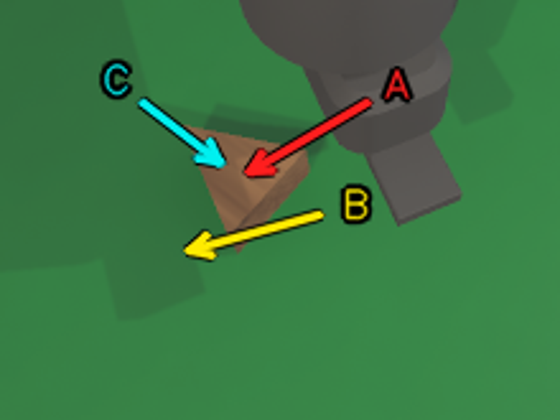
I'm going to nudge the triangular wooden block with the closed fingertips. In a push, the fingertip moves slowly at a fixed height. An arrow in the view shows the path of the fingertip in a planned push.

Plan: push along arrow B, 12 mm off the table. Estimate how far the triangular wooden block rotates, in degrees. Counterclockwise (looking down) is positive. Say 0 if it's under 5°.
-24
